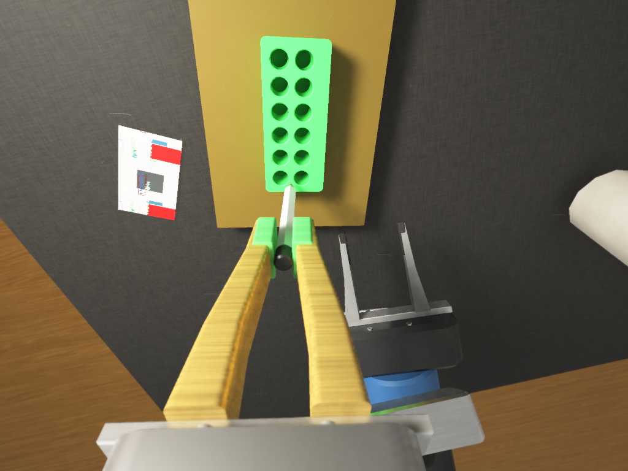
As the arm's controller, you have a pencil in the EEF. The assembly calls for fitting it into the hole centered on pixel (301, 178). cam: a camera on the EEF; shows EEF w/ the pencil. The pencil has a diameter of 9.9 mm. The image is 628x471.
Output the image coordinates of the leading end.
(291, 184)
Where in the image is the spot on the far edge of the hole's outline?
(302, 185)
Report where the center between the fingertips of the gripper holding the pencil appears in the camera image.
(285, 234)
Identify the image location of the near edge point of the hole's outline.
(300, 171)
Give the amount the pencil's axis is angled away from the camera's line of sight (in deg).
19.2°
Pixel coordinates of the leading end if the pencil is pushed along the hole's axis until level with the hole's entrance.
(290, 182)
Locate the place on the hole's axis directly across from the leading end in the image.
(302, 179)
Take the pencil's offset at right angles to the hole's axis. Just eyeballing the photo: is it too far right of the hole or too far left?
It's too far left.
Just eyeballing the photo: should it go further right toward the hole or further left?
It should go further right.
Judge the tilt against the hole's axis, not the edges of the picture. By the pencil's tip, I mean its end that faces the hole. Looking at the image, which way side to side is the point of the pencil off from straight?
Right
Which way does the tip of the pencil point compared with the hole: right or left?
Right
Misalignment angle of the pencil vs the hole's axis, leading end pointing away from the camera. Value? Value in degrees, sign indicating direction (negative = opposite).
4.2
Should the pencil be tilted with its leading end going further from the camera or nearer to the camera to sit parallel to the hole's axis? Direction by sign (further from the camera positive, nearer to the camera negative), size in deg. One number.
-4.2
